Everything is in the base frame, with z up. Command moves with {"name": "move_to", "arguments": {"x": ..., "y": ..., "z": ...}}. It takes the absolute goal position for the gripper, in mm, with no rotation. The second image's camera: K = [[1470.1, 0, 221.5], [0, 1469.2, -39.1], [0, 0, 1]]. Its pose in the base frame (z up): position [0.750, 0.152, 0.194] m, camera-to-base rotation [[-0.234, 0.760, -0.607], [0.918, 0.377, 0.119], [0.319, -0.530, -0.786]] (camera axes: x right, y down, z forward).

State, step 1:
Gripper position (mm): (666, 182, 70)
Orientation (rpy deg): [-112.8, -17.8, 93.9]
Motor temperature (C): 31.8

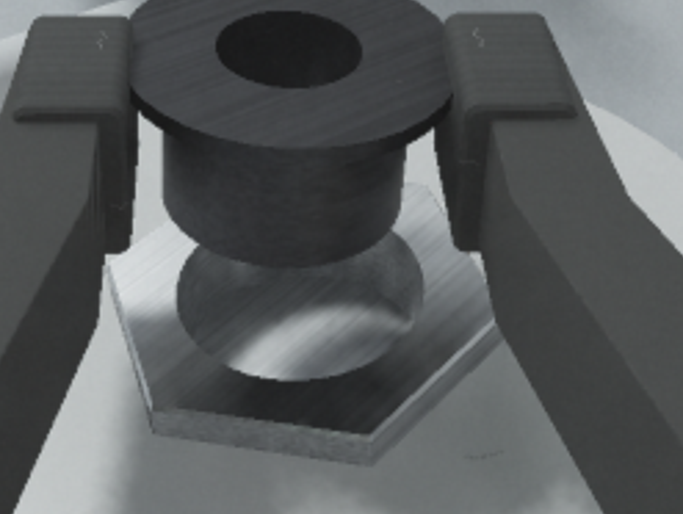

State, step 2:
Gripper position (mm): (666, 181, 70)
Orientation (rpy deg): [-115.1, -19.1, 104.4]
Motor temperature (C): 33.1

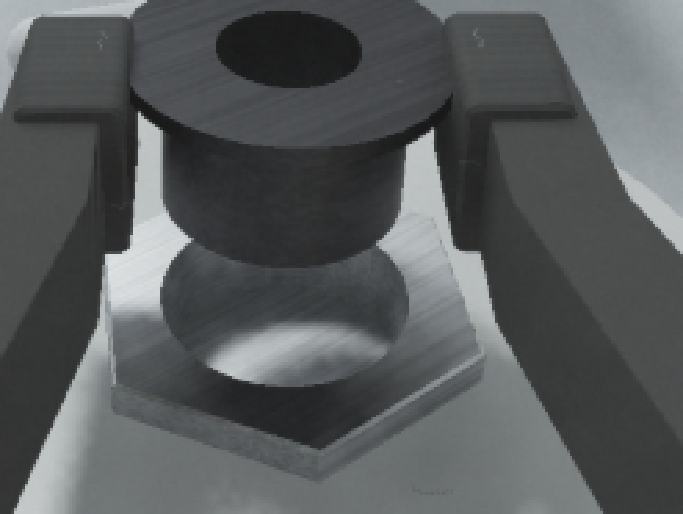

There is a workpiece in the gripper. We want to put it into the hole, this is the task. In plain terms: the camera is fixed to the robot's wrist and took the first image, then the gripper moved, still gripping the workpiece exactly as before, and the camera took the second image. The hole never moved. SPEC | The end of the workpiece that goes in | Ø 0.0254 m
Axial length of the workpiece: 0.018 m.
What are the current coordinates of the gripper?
(666, 181, 70)

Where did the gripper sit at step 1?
(666, 182, 70)

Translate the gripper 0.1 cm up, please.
{"name": "move_to", "arguments": {"x": 666, "y": 181, "z": 71}}

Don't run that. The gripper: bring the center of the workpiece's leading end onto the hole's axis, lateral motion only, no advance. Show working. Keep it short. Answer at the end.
Now at (666, 181, 70)
Move by (3, 1, 2)
x: 666 + 3 = 669
y: 181 + 1 = 182
z: 70 + 2 = 72
So: {"name": "move_to", "arguments": {"x": 669, "y": 182, "z": 72}}
